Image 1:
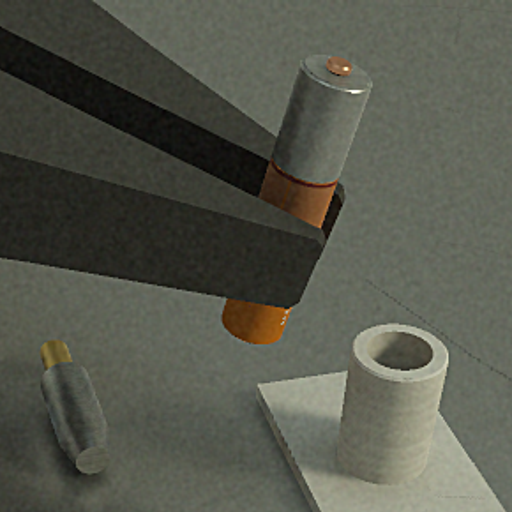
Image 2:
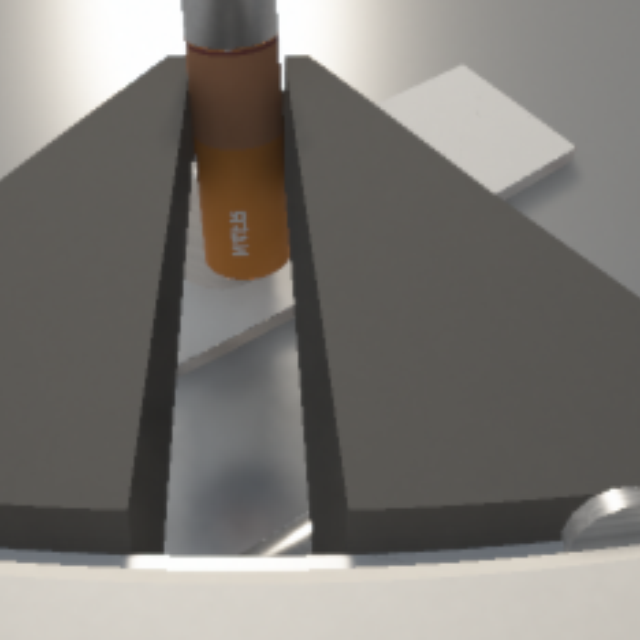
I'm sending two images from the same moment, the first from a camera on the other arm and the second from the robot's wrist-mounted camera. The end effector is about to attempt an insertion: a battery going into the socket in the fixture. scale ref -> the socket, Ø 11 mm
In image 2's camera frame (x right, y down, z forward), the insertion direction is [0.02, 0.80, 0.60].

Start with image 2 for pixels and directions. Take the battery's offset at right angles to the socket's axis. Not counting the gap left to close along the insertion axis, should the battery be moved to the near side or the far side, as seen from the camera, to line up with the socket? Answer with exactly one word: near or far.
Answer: far
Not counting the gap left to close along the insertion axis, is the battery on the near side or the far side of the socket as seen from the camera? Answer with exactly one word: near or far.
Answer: near
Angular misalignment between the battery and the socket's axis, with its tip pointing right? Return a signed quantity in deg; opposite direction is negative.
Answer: 2
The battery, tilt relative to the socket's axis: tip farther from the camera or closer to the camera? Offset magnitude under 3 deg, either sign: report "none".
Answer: Closer
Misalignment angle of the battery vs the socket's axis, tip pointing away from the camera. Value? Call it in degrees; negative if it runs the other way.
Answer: -12
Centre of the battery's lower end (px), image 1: (251, 326)
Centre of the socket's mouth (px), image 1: (399, 350)
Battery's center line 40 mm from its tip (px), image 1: (328, 98)
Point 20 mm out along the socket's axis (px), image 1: (419, 242)
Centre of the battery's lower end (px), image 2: (248, 257)
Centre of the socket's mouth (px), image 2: (216, 140)
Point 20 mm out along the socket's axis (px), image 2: (211, 22)
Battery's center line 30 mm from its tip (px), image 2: (231, 28)
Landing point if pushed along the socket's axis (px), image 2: (248, 267)
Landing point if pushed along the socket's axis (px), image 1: (250, 336)
